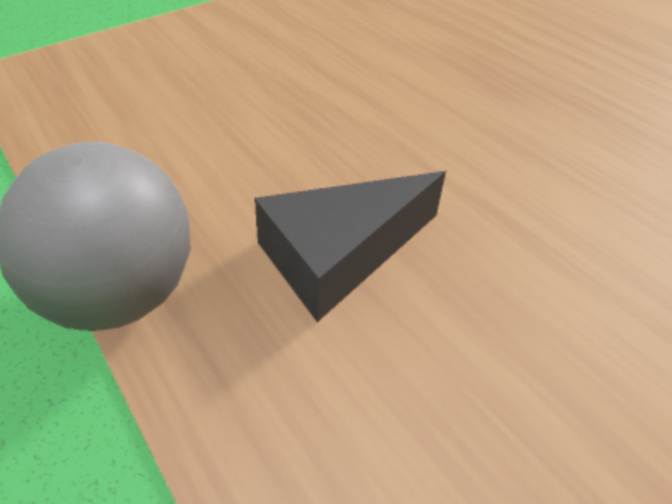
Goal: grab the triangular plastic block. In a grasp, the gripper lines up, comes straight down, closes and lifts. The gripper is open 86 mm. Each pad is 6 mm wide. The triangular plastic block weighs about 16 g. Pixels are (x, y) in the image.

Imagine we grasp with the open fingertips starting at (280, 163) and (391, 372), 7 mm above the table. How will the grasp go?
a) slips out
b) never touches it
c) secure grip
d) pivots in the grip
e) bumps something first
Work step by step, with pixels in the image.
Way in: clear.
The fingers overlap it by 12 mm from their tips.
Width at the pads: 28 mm
Once gripped, the pads press on it about 20° from head-on.
Weight: about 16 g
Center of mass: (340, 235), 5 mm horizontally from the middle of where it's gripped
The pads can hold that.
Answer: c
